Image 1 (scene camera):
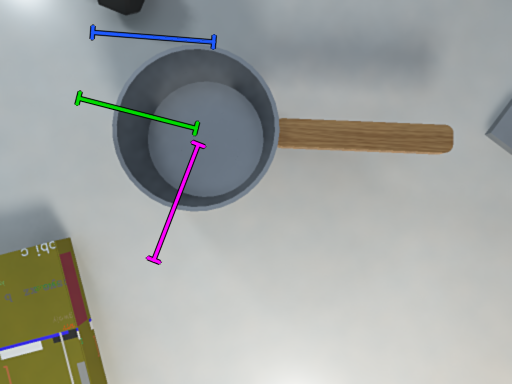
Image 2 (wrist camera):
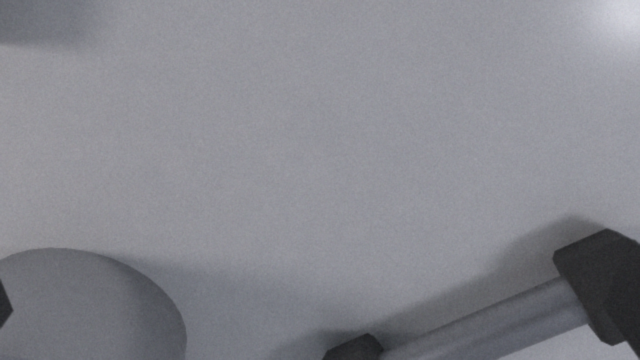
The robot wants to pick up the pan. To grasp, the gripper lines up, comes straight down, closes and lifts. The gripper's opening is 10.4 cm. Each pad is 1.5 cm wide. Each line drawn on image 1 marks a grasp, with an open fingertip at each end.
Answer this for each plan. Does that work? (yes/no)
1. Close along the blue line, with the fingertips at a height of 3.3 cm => no
